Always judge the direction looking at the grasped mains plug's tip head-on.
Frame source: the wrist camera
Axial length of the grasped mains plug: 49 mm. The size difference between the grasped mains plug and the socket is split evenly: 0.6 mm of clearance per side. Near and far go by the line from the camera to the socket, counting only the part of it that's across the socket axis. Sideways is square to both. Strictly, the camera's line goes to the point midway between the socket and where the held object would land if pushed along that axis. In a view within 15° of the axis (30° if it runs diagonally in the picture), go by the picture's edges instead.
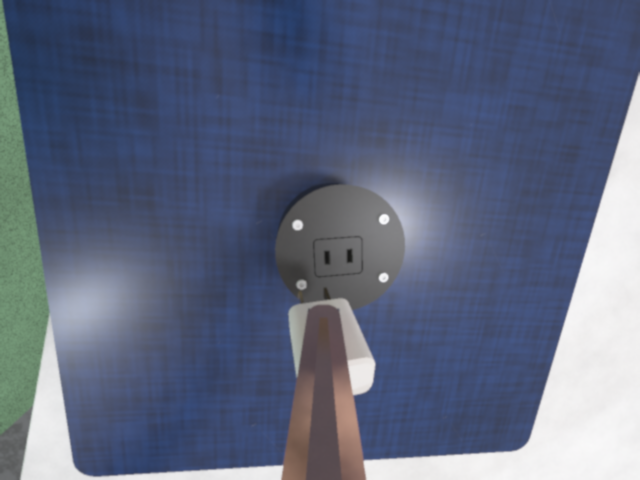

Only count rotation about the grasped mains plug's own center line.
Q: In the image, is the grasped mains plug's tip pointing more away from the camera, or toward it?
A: away
